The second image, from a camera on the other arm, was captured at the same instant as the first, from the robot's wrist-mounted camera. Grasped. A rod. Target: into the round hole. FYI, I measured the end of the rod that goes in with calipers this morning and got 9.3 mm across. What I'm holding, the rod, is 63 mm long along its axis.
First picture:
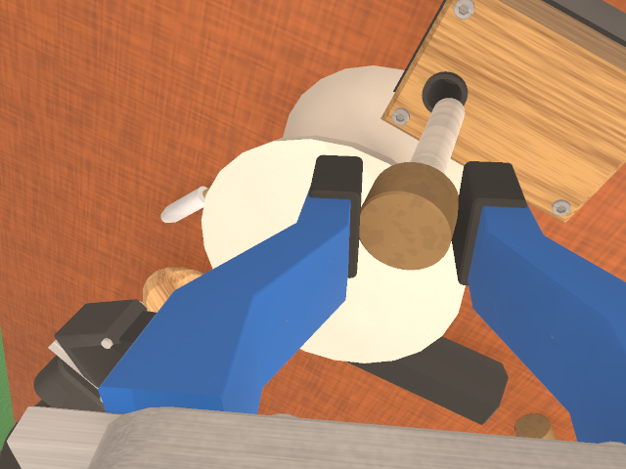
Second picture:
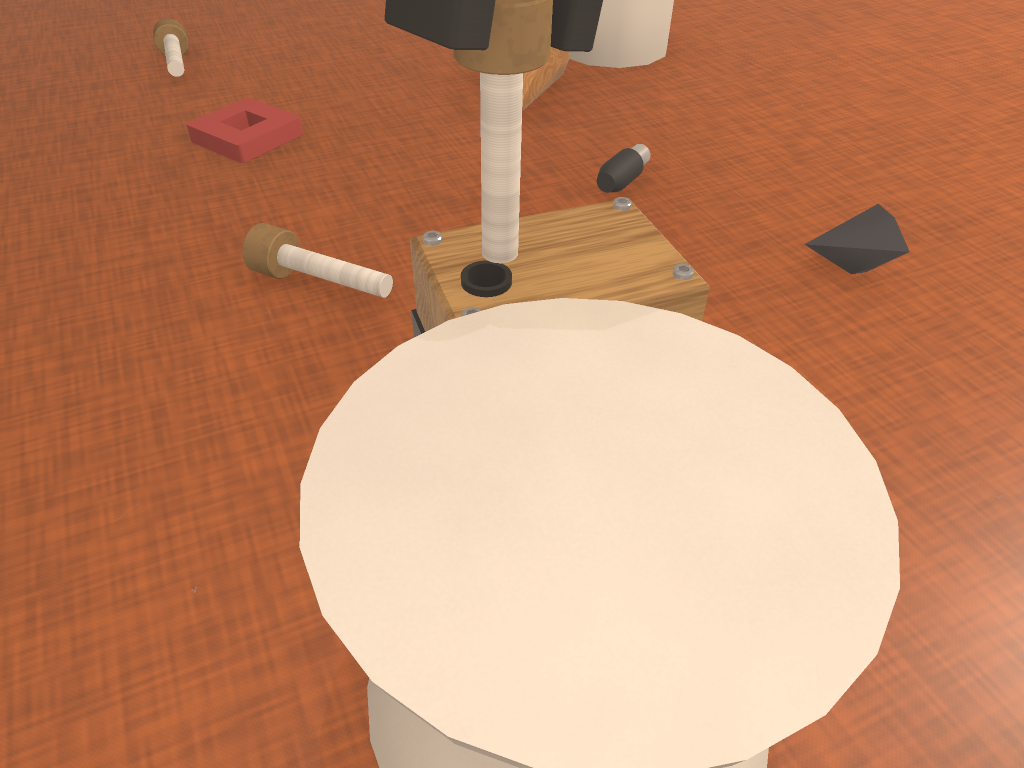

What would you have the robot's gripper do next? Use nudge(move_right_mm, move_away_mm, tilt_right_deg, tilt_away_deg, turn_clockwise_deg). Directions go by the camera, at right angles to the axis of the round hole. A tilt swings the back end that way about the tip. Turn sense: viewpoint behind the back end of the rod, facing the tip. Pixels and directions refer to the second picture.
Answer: nudge(-3.6, -0.2, 0, 1, 0)
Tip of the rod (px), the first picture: [448, 112]
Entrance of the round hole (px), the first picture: [444, 95]
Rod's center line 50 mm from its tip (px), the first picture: [414, 201]
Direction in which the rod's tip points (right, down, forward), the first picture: [0.34, -0.57, 0.75]
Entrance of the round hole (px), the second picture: [486, 275]
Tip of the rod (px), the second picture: [500, 252]
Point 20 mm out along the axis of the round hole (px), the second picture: [485, 207]
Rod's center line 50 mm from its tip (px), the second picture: [501, 55]
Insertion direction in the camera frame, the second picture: [-0.01, 0.73, 0.68]
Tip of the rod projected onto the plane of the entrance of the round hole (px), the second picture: [500, 274]
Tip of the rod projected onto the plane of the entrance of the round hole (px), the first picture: [452, 104]
